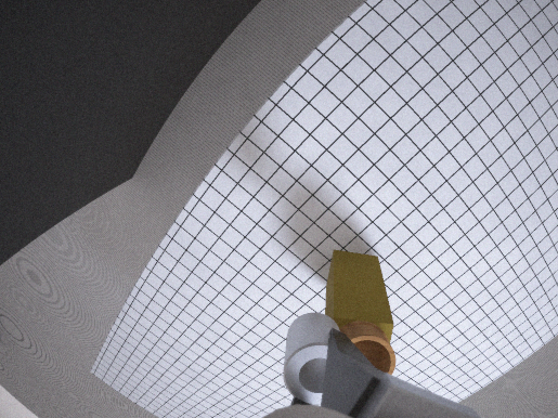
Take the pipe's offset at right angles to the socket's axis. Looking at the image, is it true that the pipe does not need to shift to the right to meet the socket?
No
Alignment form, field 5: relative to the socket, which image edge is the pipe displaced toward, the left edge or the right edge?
Left edge
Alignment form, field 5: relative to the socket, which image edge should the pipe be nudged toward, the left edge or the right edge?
Right edge
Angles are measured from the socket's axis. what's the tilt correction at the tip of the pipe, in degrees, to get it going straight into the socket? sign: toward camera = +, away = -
-2°
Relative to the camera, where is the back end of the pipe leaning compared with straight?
Away from the camera
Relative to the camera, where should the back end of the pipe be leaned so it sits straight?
Toward the camera
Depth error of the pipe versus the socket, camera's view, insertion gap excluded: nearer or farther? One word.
nearer
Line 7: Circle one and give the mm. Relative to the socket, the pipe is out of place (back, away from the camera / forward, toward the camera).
Forward, toward the camera, 31.6 mm
